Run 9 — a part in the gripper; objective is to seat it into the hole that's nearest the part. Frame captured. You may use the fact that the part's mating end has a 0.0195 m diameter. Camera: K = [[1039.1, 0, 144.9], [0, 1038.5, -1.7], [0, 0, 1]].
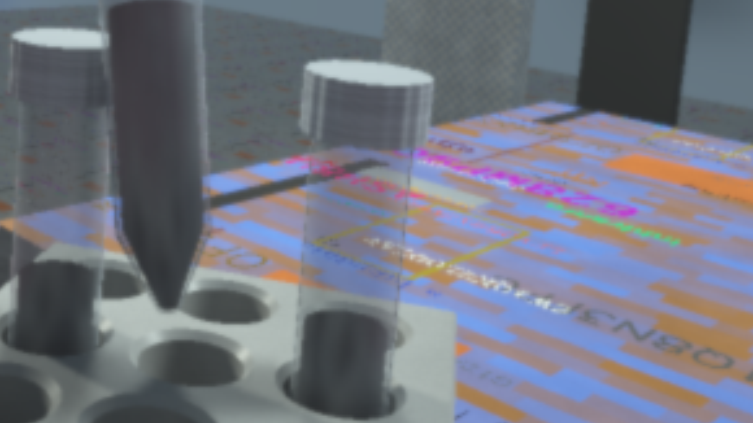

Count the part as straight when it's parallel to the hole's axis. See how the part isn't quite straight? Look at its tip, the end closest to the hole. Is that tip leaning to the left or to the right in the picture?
Right
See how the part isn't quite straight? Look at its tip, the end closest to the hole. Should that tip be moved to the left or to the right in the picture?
Left
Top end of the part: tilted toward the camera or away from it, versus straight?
Toward
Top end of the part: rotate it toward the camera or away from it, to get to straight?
Away
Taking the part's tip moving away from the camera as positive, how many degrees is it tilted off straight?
6.9°
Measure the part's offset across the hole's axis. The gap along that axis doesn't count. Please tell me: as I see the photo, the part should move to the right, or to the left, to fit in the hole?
To the right
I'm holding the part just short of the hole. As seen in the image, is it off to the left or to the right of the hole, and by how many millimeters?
To the left, 5.5 mm
